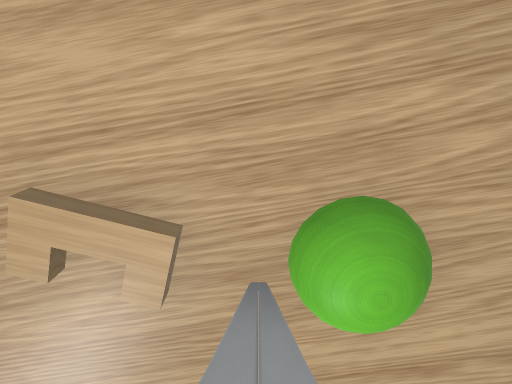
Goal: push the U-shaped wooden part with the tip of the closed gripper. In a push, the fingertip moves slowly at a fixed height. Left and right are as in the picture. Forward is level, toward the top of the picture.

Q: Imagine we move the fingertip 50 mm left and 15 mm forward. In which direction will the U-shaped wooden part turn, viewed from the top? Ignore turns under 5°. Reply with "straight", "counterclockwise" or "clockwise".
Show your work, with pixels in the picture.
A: The push goes from [258, 285] to [158, 258].
In the picture, it goes mostly left.
The center of mass is at [96, 243].
The push's line passes through the center of mass.
Pushing left, through the center of mass, slides it with almost no turn.
Answer: straight

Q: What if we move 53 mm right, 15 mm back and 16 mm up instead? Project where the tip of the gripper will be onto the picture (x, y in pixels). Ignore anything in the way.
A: [369, 333]

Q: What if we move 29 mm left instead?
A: [200, 284]
